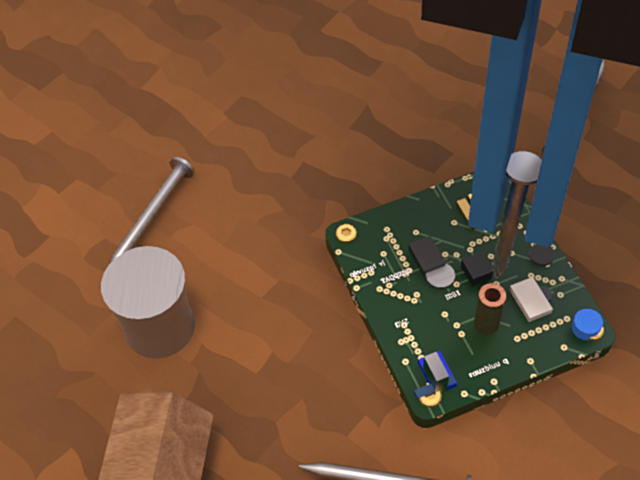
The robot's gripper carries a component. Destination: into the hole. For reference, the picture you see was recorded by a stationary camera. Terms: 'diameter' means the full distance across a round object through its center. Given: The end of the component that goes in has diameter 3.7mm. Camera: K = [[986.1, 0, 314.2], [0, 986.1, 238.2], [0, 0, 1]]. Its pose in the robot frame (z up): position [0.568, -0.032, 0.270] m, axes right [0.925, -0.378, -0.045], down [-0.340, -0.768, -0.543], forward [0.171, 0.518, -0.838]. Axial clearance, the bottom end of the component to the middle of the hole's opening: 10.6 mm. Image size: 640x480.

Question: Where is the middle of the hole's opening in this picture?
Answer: (492, 295)

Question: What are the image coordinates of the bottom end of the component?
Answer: (496, 277)

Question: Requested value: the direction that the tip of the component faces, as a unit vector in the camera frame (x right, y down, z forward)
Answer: [0.01, 0.58, 0.82]

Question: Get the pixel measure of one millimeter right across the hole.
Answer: 4.0

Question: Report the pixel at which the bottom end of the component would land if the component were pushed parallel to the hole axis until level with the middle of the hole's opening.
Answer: (492, 298)

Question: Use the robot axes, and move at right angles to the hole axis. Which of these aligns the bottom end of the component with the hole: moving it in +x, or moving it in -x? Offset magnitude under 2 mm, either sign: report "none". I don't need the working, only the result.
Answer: none

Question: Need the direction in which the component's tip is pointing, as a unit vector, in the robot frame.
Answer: [-0.05, -0.03, -1.00]

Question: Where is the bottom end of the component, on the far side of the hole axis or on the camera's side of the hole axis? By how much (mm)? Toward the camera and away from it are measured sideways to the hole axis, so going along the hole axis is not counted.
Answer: Camera's side, 1.1 mm

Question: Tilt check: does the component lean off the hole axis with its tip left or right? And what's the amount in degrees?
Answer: Left, 1°

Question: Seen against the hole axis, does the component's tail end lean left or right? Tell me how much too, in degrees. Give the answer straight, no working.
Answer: Right, 1°

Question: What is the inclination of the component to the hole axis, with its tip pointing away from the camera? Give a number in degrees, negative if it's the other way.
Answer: -3
